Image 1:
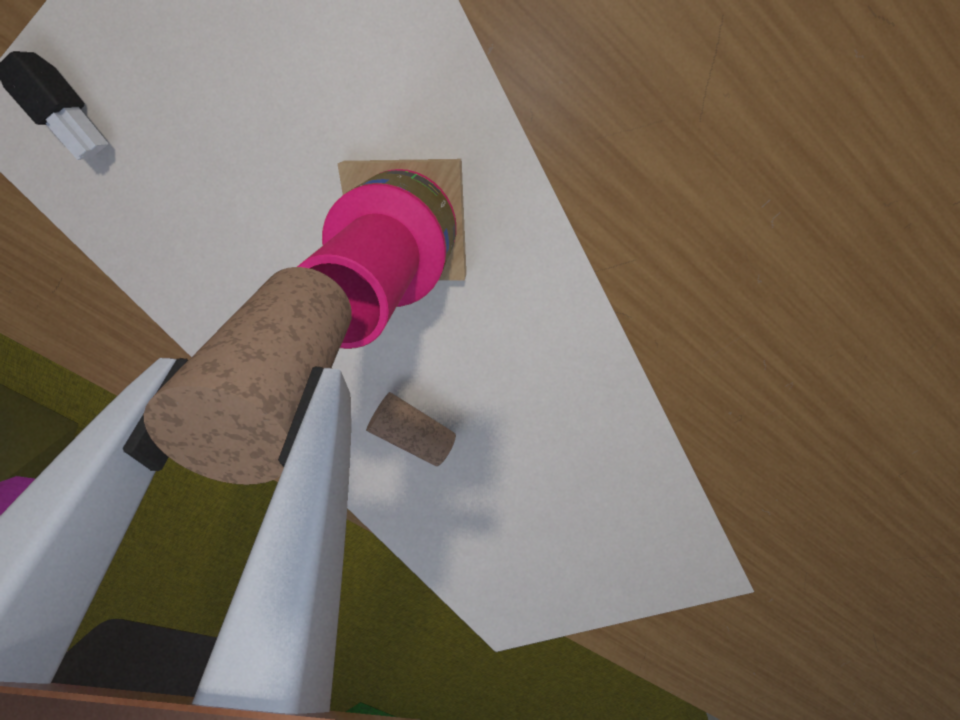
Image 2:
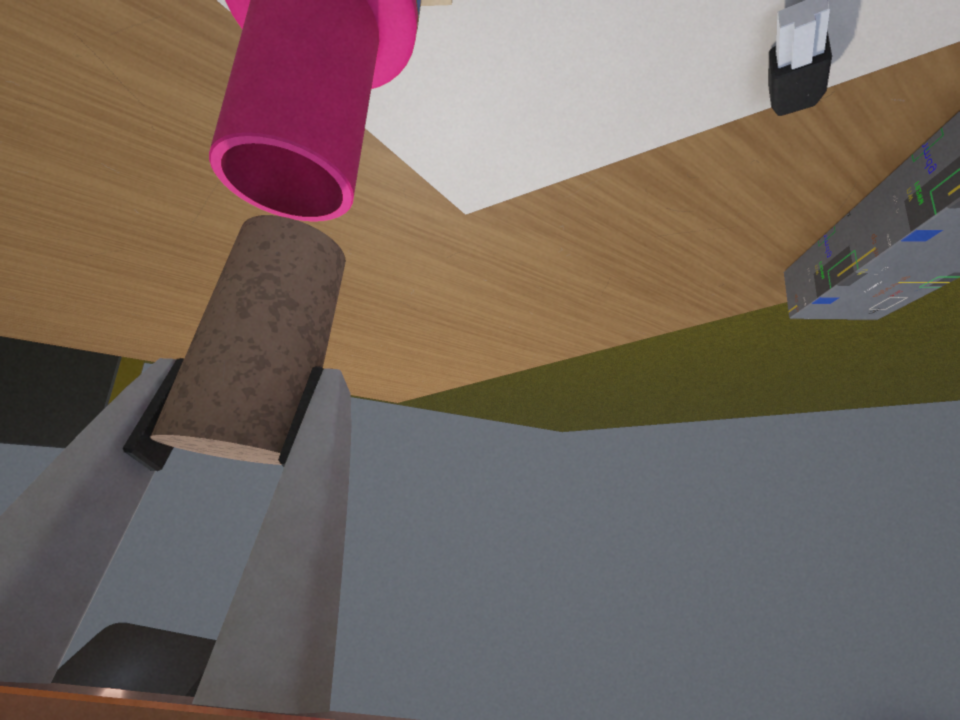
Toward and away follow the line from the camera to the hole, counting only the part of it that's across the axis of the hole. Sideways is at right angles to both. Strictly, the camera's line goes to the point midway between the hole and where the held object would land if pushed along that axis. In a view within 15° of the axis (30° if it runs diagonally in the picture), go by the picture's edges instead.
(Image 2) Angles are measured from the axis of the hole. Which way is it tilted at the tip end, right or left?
right
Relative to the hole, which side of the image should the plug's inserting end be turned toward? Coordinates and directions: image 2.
Left
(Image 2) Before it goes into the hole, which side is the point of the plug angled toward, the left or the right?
It's angled toward the right.
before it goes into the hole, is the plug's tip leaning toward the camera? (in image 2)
no
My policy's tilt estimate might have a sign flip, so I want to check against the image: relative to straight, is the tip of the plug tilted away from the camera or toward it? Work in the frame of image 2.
The tip is tilted away from the camera.
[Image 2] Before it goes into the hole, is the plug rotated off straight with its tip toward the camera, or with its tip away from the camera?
It's rotated with its tip away from the camera.
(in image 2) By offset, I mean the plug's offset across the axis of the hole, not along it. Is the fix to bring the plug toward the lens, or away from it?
Toward the lens, 3 mm.
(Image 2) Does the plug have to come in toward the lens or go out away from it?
in
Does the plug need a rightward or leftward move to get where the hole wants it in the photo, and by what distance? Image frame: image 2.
Leftward, 4 mm
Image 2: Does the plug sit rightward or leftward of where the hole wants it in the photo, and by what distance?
Rightward, 4 mm
